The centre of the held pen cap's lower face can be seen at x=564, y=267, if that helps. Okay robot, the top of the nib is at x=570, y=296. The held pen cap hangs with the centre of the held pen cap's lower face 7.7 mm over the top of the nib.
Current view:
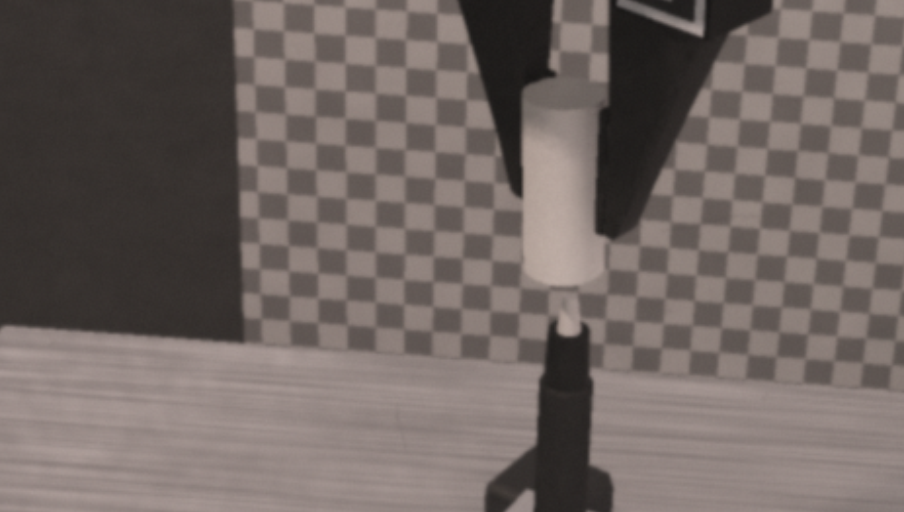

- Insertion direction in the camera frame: [-0.06, 0.91, 0.42]
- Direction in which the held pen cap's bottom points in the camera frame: [-0.01, 0.92, 0.39]
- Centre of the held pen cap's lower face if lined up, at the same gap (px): x=572, y=254
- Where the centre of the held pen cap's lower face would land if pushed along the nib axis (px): x=562, y=310
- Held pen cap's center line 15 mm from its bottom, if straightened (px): x=568, y=182

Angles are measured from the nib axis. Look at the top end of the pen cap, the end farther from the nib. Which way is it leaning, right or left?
Left

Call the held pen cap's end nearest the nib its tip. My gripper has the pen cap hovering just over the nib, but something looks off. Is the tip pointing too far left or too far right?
Too far right.

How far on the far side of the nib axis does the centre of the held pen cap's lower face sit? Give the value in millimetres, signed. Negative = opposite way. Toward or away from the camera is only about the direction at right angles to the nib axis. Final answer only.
-4.4

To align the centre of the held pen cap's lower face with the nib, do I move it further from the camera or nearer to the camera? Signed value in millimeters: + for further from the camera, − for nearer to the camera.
4.4

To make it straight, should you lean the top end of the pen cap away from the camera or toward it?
toward

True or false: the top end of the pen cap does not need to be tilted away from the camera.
True

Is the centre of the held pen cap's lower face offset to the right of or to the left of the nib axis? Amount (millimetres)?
1.2 mm left
